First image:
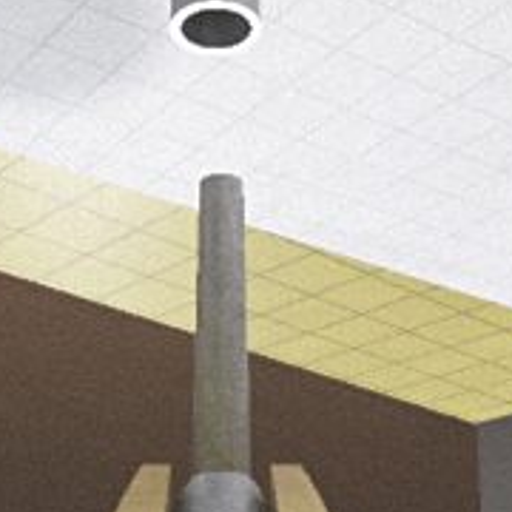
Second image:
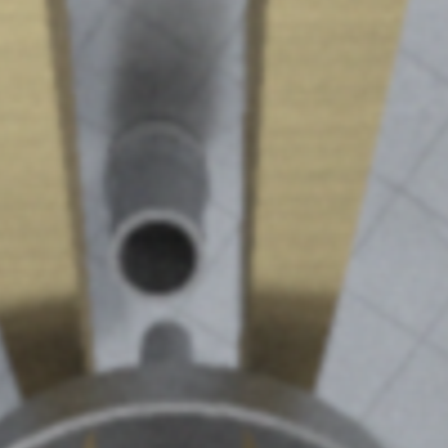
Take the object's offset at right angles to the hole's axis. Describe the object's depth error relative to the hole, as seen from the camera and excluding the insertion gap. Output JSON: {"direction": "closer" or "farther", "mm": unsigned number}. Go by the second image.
{"direction": "farther", "mm": 4.9}
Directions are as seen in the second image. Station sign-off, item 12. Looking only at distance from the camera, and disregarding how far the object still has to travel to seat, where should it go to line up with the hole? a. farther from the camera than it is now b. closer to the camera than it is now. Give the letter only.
b
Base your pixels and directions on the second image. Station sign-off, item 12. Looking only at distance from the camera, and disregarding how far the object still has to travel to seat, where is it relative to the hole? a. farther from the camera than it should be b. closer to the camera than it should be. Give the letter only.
a
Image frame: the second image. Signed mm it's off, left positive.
-0.9 mm
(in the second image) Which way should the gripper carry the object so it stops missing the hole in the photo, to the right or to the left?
It should carry it to the left.
